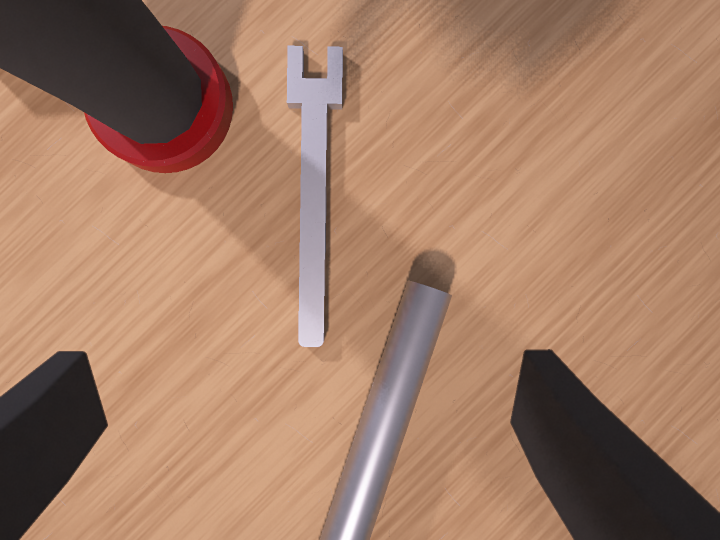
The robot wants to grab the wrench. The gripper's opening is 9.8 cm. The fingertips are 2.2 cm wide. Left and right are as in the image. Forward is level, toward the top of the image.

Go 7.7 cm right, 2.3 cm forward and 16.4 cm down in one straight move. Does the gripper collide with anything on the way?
No
